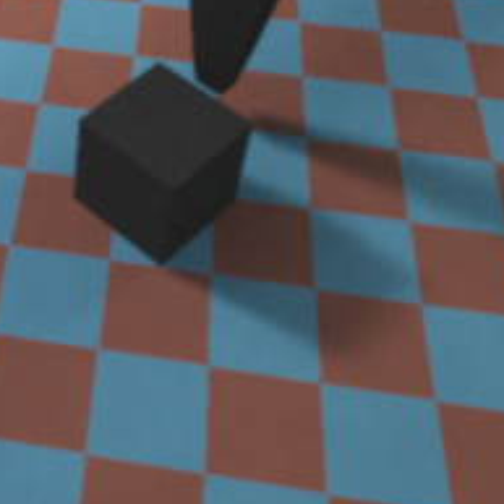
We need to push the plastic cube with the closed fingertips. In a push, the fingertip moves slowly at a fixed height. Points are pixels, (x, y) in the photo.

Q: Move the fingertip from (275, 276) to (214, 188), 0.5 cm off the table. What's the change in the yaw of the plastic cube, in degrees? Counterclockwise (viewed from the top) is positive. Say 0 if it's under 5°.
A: 28

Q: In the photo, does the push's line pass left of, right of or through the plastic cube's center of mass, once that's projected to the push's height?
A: Right of it

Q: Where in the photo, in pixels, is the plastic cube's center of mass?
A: (159, 161)

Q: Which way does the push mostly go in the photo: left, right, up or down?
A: up
